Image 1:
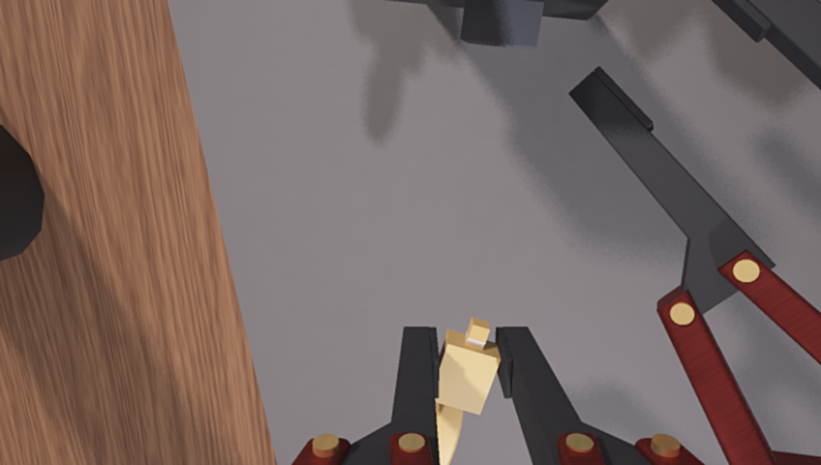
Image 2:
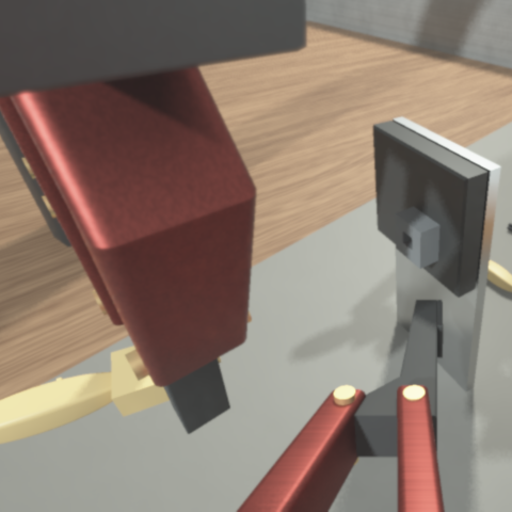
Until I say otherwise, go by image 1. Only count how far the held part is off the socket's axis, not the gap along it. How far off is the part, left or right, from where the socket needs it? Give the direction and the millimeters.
6 mm right
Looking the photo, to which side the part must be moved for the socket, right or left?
Left
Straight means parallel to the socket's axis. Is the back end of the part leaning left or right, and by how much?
Left, 9.1°
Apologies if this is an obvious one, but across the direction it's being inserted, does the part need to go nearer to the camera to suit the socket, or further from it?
nearer
